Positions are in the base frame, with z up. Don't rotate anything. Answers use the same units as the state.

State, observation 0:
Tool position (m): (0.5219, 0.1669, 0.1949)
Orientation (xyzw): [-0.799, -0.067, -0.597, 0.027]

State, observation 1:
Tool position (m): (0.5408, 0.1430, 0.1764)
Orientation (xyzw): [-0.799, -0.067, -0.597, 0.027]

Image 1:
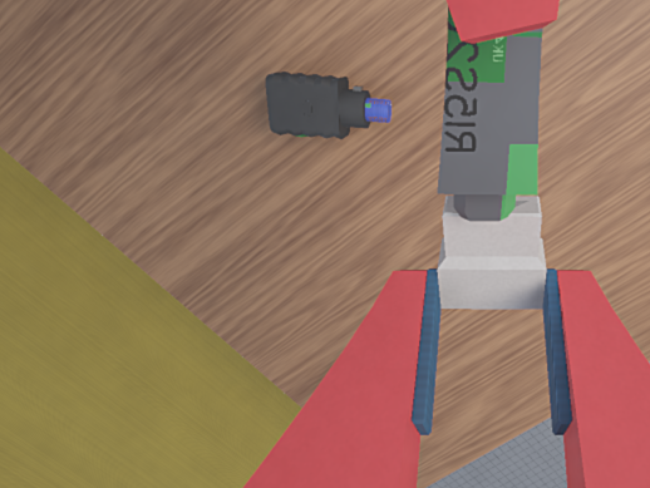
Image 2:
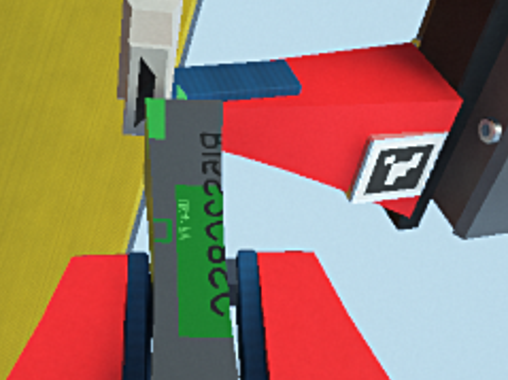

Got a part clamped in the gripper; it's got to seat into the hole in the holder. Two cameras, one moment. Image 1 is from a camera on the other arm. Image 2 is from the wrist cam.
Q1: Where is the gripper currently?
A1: (0.5408, 0.1430, 0.1764)
